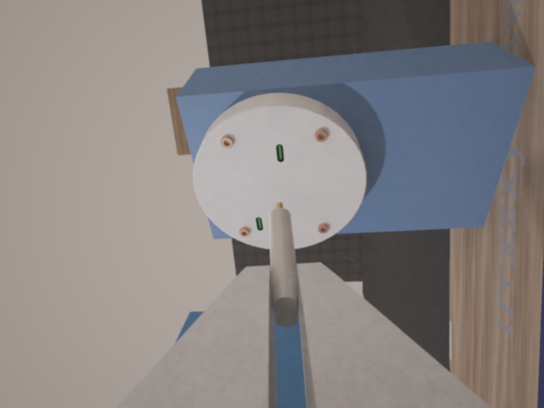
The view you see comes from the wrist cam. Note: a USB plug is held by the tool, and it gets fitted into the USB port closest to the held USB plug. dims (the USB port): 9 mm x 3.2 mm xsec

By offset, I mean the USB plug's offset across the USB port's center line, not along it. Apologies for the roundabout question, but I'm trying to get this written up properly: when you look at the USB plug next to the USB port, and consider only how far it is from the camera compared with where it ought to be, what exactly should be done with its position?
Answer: Move it farther from the camera
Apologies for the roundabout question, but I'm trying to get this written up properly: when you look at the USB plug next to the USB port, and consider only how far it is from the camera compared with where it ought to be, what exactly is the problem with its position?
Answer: It's too close to the camera
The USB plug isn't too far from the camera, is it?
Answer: No, it isn't.
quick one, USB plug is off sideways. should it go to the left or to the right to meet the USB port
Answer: to the left
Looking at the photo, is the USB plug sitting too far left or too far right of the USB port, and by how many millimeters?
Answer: Too far right, 1.0 mm
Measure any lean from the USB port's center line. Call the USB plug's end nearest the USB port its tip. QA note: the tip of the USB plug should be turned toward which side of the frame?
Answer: Right
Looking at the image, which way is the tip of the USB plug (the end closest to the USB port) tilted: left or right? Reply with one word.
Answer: left
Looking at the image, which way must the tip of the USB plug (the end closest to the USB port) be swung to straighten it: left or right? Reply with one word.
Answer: right
